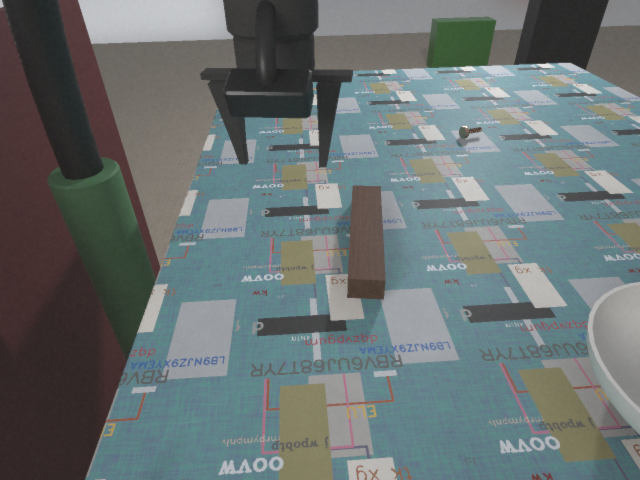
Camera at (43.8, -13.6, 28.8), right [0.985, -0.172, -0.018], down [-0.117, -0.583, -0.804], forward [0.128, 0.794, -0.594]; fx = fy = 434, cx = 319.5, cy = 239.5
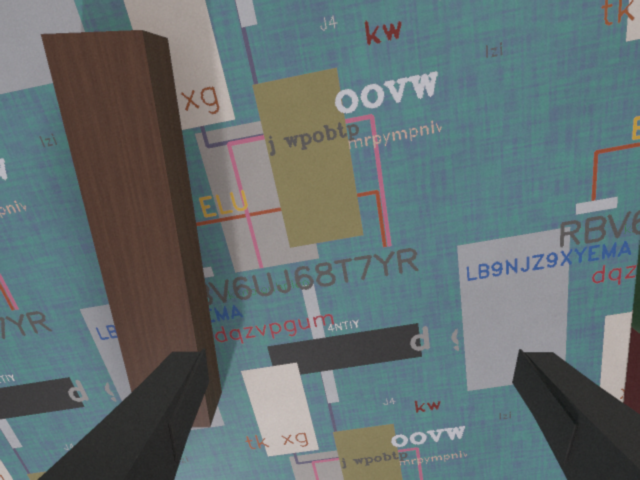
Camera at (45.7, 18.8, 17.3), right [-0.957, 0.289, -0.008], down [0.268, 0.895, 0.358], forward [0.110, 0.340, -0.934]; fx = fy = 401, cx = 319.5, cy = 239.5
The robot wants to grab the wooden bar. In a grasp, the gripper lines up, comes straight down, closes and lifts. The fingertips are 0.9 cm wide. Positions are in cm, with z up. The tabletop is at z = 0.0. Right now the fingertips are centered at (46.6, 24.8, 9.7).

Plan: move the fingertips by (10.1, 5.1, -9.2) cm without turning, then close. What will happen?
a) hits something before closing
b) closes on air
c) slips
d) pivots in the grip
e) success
e
